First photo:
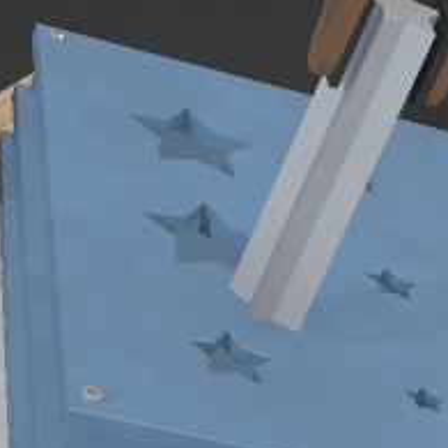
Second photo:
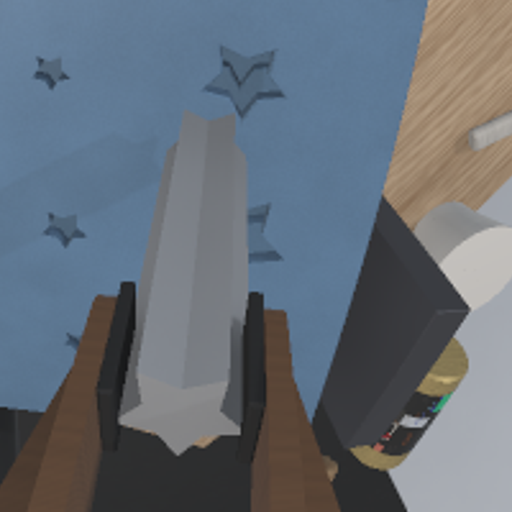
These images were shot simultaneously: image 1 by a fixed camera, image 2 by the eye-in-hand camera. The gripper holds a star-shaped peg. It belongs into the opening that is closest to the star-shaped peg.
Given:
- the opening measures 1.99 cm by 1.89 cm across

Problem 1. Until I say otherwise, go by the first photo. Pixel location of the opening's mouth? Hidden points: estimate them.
(232,355)
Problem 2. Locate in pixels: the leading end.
(269,304)
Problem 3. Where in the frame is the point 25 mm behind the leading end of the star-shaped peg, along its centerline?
(309,217)
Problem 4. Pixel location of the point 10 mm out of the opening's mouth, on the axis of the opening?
(247,319)
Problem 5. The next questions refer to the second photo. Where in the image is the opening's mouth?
(245,82)
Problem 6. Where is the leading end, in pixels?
(207,141)
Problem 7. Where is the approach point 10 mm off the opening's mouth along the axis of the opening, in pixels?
(245,100)
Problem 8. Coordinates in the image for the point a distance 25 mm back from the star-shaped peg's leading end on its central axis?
(202,196)
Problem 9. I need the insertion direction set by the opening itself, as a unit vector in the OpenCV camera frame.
[0.07, -0.65, 0.76]
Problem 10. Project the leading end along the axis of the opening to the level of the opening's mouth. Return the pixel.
(208,127)
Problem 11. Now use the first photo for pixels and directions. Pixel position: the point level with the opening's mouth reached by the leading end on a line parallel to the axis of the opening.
(258,330)
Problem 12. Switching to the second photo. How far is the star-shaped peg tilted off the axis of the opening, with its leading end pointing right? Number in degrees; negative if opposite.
1
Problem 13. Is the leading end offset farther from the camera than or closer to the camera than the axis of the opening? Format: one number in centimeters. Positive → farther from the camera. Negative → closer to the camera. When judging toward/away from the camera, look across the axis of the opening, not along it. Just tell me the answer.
1.26
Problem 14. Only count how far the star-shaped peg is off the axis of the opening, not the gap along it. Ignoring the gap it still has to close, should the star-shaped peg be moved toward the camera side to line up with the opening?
Yes
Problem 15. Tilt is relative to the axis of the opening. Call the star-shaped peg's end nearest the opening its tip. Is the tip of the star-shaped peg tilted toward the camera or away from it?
away
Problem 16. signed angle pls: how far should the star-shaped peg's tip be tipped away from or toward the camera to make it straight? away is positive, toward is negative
-3°
